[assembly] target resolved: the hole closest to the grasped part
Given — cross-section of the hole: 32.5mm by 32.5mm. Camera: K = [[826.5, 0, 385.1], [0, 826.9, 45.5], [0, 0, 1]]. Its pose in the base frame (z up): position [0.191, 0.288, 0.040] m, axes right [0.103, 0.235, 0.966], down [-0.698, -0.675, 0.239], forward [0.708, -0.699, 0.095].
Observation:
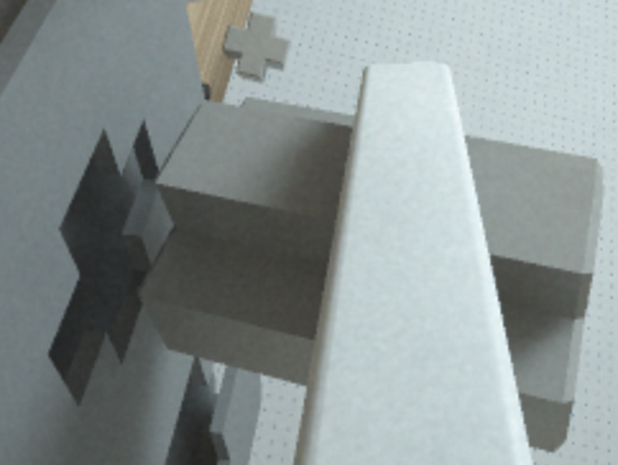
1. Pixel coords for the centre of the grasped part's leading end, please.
(202, 214)
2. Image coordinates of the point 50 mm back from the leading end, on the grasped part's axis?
(582, 297)
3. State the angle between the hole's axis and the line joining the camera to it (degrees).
70°
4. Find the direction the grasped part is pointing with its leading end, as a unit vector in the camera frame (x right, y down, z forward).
[-0.96, -0.15, 0.25]
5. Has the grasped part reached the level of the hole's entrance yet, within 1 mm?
no
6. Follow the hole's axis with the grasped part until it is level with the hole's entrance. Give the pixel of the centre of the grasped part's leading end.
(140, 208)
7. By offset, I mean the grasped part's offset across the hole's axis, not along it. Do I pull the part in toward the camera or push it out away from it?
Pull it in toward the camera, 7 mm.
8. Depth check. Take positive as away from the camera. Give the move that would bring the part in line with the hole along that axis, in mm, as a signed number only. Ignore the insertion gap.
-7
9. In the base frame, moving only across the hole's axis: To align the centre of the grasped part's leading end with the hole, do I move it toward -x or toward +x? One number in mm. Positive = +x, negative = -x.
-9
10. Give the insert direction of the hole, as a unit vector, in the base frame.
[0.00, -0.22, -0.98]
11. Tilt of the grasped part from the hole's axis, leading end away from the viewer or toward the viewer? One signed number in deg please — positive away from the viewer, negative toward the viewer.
10
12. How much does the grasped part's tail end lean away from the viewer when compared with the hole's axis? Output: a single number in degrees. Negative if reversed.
-10
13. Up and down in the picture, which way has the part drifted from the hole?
Up
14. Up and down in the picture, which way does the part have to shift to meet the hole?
Down
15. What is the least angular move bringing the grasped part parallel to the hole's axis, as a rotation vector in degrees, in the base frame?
[5, 10, -2]
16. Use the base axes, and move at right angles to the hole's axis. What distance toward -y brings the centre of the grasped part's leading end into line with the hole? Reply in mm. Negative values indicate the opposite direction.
-3
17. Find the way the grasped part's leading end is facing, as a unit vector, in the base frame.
[0.18, -0.30, -0.94]
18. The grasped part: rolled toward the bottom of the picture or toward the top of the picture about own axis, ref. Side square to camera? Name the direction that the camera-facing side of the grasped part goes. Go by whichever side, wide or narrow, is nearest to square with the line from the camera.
up
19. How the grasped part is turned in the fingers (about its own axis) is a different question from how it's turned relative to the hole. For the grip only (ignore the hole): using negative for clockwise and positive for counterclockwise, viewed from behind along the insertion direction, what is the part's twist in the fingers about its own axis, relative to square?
9°
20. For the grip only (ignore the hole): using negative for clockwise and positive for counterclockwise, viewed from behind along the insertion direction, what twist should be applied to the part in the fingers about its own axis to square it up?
-9°
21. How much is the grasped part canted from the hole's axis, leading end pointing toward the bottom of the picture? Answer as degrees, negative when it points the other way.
-6
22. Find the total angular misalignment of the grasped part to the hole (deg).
12°
